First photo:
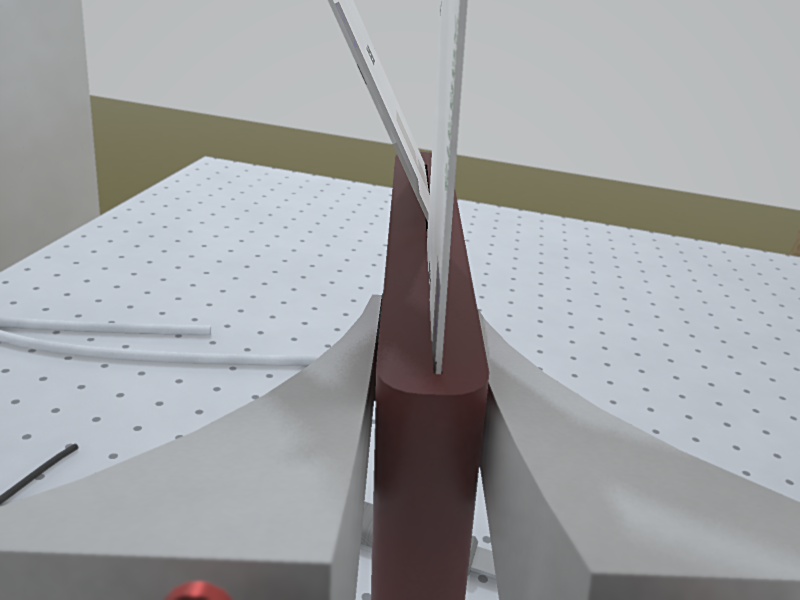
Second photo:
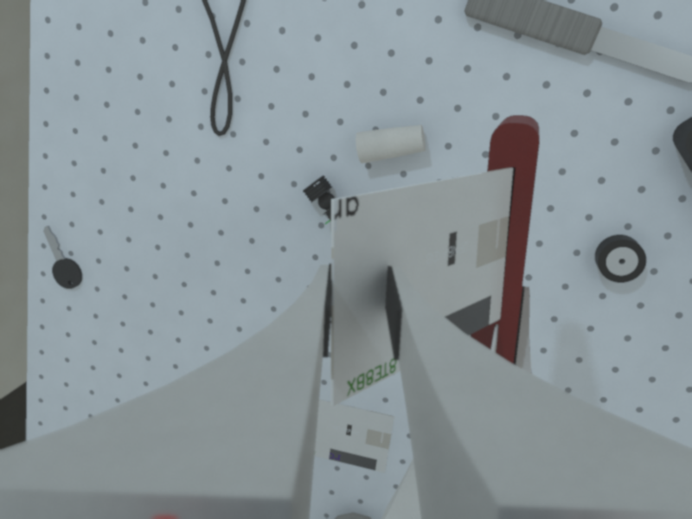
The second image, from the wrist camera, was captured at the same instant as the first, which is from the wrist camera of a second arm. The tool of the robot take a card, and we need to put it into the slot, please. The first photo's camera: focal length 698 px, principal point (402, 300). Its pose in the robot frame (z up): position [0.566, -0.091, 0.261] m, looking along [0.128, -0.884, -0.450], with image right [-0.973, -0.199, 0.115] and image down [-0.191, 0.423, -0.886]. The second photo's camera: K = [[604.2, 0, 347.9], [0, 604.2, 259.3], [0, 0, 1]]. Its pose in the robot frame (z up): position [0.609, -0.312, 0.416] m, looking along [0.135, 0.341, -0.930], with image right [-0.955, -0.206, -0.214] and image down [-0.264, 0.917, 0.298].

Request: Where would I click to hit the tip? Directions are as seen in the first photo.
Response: (427, 191)
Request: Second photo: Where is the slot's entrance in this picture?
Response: (505, 245)
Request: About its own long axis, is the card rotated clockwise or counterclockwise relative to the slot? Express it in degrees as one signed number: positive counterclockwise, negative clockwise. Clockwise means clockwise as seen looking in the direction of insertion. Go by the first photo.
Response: 1.5
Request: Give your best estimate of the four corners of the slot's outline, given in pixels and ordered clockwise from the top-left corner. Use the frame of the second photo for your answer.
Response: (511, 170), (515, 170), (499, 315), (496, 314)
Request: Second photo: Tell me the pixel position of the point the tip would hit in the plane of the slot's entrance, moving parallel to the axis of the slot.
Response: (505, 245)
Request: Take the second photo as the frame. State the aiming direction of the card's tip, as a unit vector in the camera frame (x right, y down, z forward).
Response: [0.68, -0.19, 0.71]
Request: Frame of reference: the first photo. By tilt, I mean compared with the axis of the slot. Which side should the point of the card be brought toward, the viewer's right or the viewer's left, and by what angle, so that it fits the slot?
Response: The viewer's left, 26.1°
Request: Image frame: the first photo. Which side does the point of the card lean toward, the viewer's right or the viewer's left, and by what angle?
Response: The viewer's right, 26.1°
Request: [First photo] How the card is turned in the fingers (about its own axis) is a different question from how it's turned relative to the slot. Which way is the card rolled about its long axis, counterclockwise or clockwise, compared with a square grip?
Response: counterclockwise
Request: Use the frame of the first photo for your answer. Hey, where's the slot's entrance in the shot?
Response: (426, 193)
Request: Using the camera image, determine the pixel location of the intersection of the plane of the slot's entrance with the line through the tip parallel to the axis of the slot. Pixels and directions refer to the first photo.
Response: (426, 193)
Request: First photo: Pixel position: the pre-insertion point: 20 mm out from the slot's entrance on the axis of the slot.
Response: (431, 111)
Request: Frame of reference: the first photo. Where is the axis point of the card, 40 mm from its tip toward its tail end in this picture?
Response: (357, 33)
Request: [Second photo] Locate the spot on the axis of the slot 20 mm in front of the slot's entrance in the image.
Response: (502, 261)
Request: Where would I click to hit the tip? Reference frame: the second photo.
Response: (505, 245)
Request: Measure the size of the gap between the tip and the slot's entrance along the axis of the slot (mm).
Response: 1 mm
